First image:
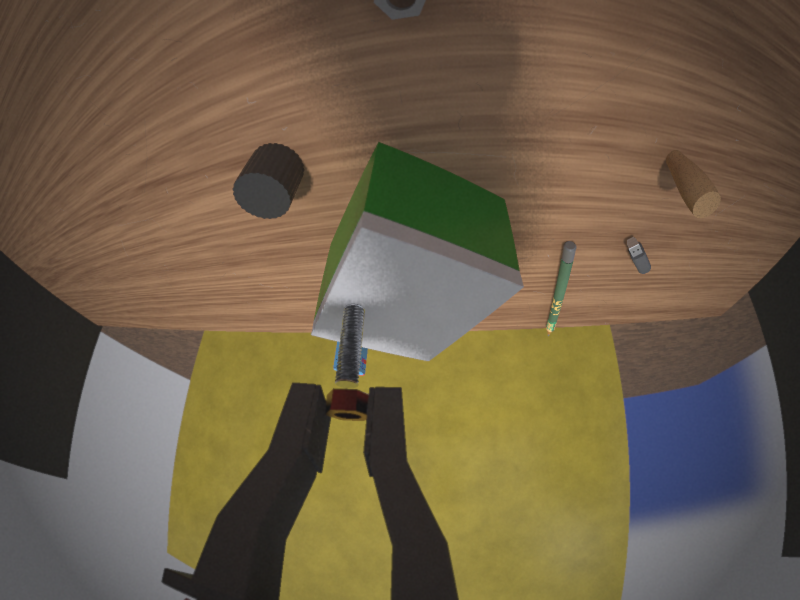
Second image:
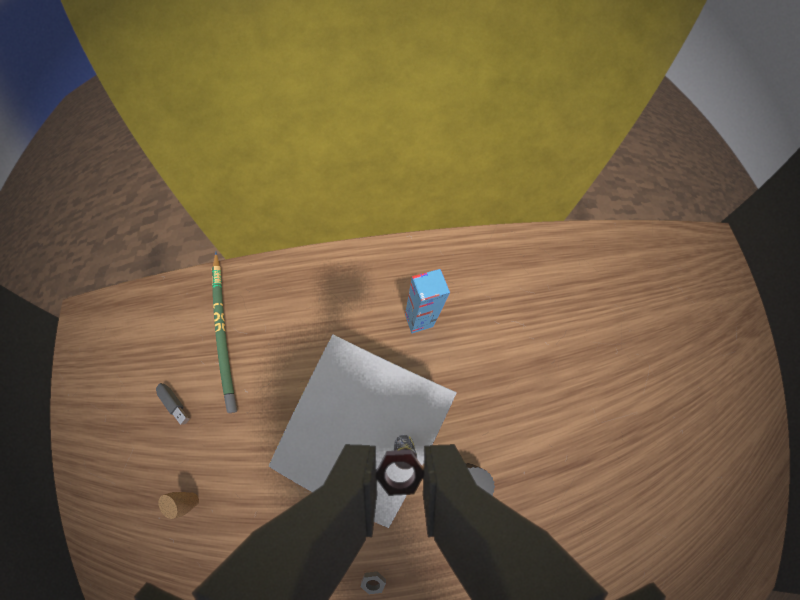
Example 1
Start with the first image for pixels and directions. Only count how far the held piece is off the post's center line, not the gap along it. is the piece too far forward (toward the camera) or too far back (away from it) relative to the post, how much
too far forward, 4 mm

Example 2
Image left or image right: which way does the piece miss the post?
Image right

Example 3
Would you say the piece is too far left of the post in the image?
No

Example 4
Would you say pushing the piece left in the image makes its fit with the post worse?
No
